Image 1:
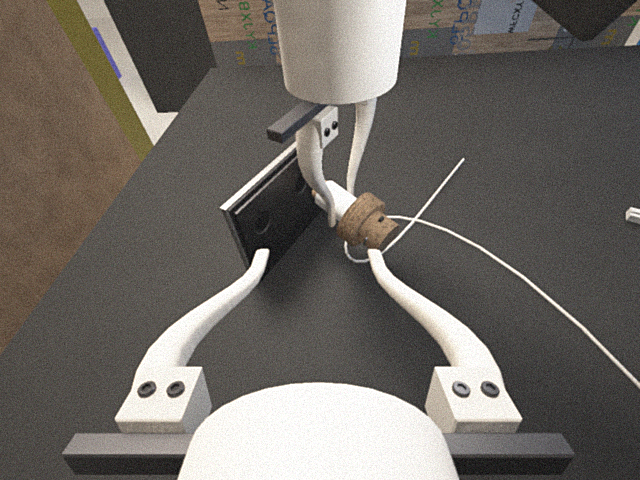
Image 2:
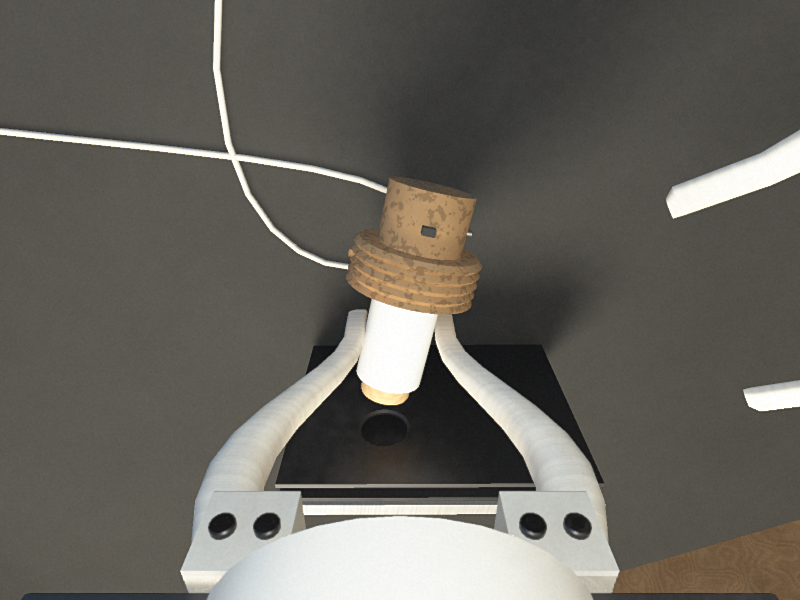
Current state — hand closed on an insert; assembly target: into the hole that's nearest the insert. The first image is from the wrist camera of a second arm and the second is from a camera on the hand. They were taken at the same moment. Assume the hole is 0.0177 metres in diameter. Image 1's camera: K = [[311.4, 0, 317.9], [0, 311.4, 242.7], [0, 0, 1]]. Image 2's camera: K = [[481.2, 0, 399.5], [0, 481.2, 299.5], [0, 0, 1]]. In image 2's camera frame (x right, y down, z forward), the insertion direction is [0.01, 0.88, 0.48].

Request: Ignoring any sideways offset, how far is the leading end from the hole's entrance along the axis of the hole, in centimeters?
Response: 1.88 cm

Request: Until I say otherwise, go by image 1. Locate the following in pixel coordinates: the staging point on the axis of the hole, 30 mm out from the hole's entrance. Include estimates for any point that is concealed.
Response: x=330, y=193

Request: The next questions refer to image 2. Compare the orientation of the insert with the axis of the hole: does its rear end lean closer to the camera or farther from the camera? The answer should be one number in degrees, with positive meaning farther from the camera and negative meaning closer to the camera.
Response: 9

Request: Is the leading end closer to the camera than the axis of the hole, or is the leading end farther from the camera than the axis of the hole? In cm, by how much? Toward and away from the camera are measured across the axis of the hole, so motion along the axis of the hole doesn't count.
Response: Closer, 0.19 cm

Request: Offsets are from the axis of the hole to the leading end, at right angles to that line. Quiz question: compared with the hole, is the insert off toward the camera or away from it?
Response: Toward it

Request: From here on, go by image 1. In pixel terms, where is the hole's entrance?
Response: x=301, y=183

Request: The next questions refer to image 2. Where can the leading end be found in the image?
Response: x=384, y=391

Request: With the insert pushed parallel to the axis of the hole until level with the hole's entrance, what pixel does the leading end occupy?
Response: x=385, y=430

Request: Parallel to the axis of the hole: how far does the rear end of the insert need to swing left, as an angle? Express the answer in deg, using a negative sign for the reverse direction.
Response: 13

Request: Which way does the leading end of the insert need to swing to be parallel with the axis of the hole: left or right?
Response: Right

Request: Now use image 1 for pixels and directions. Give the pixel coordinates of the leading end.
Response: x=318, y=188

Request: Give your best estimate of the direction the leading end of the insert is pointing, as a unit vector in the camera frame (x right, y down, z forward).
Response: [-0.71, -0.60, 0.37]

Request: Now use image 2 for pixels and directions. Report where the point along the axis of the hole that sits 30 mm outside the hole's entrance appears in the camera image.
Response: x=382, y=363

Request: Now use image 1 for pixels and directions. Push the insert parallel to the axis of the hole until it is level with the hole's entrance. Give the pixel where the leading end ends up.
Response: x=300, y=182

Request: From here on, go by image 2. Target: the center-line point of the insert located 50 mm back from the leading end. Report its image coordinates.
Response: x=415, y=260

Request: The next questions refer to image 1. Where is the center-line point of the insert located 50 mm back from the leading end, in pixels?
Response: x=364, y=222

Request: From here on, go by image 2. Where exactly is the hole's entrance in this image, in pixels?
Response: x=384, y=427
